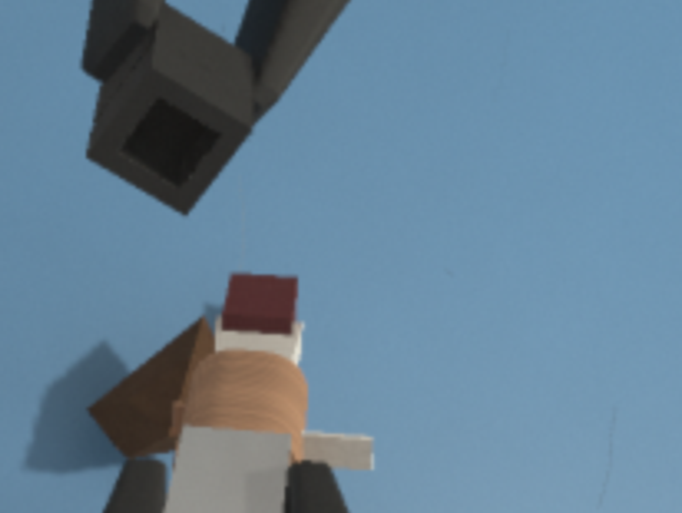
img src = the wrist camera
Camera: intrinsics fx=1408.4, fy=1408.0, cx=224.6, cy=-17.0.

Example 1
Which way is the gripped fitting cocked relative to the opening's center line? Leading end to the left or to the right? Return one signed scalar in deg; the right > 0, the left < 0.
6

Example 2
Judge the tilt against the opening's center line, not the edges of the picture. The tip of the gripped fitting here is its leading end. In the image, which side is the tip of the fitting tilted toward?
Right
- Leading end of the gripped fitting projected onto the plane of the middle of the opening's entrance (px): (262, 254)

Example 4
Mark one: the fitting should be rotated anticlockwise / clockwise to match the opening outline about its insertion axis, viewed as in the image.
clockwise
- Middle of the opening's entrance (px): (169, 143)
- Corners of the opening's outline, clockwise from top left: (158, 97), (220, 135), (179, 188), (117, 152)

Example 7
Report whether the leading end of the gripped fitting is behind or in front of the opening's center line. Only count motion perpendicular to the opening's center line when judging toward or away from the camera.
Behind
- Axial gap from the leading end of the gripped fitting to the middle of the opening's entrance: 11.1 mm
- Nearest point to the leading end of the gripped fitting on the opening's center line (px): (165, 186)

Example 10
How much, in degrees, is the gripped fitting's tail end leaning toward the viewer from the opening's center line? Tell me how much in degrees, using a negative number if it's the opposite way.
4

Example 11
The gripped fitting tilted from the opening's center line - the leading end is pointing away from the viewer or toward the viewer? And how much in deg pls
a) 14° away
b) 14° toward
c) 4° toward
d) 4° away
d

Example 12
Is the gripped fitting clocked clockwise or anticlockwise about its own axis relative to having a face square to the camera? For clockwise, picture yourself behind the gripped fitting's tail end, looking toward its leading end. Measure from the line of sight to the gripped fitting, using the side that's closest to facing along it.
Anticlockwise
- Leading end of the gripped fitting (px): (263, 303)
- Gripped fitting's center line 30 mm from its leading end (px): (240, 447)
